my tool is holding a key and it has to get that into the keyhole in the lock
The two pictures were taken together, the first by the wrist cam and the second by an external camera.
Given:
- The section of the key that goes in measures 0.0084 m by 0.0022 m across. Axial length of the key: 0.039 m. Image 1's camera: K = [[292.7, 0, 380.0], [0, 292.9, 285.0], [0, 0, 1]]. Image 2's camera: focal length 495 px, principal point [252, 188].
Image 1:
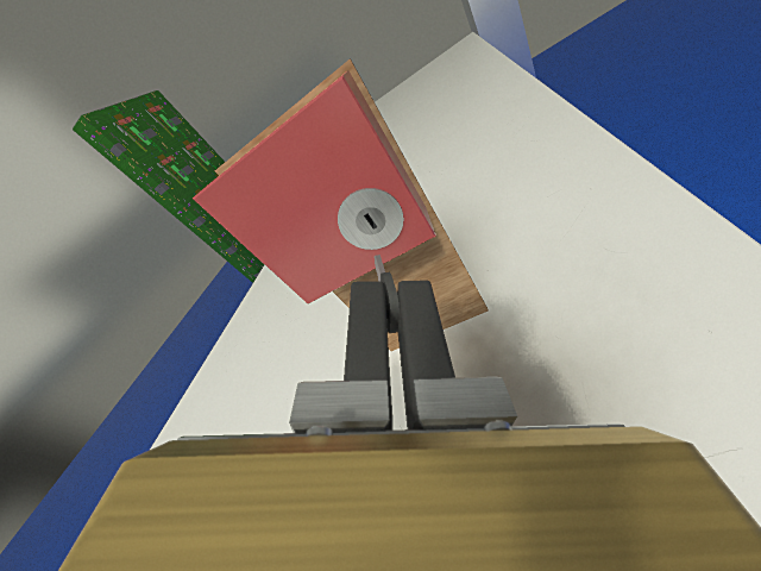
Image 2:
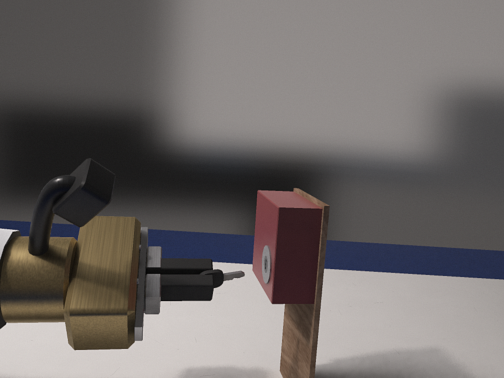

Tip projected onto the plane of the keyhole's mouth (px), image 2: [264, 274]
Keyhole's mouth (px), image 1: [370, 221]
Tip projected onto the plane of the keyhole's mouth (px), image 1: [376, 239]

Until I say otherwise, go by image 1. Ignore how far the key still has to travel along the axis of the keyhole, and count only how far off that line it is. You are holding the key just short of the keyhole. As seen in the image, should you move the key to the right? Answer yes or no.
No

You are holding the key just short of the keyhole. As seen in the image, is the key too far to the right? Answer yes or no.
Yes

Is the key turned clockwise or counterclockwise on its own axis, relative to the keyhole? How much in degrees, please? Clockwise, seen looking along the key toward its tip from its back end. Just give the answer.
32° clockwise

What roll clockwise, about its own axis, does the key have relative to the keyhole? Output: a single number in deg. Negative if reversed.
32
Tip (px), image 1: [376, 258]
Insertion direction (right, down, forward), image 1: [-0.03, -0.63, 0.78]
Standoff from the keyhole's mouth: 16.9 mm
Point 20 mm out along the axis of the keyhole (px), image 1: [370, 243]

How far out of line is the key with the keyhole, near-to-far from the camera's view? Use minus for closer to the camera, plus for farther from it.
+10.0 mm

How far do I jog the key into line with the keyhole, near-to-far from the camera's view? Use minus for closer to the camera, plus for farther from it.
-10.0 mm
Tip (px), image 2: [244, 274]
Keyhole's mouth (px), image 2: [265, 264]
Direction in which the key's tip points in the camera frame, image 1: [-0.18, -0.67, 0.72]
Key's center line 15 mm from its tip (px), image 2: [226, 277]
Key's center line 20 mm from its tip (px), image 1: [384, 288]

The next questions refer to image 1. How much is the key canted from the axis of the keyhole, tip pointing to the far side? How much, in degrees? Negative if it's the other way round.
-4

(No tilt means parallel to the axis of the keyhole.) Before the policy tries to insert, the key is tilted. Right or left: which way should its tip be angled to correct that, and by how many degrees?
Right, 9 degrees

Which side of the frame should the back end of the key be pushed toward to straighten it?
Left
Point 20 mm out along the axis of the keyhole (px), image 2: [242, 264]

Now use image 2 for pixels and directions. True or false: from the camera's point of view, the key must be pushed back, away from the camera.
False

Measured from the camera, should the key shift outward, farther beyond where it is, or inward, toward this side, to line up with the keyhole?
Inward

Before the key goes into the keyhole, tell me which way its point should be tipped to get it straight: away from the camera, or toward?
Toward

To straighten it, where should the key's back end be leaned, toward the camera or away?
It should be leaned away from the camera.
